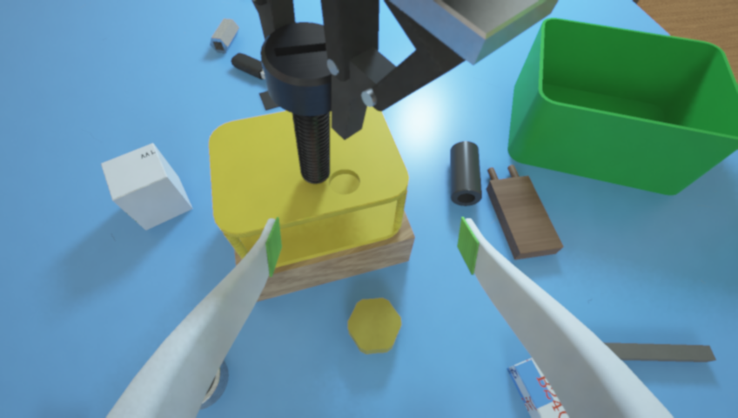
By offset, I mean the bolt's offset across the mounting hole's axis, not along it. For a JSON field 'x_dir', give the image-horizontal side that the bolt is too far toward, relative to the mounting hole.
left
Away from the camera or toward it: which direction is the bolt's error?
Away from the camera.
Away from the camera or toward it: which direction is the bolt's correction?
Toward the camera.
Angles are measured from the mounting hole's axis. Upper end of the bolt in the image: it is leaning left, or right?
right
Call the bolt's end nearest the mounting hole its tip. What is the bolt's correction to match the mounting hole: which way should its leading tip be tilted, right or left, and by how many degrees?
Right, 4 degrees
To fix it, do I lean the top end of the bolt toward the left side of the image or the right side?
Left side
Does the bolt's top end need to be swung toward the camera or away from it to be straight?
The top end needs to be swung away from the camera.
